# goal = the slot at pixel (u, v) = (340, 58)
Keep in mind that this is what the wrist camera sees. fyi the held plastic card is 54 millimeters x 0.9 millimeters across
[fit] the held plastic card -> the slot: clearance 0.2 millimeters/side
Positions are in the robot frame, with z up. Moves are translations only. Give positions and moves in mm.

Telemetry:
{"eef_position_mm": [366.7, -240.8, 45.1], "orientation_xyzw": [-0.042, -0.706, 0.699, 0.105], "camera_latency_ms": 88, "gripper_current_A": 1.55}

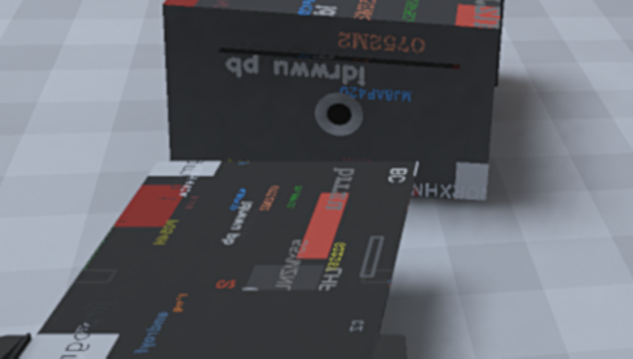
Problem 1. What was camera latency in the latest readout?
88 ms
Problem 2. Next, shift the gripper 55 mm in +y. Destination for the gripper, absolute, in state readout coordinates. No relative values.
[366.7, -185.8, 45.1]
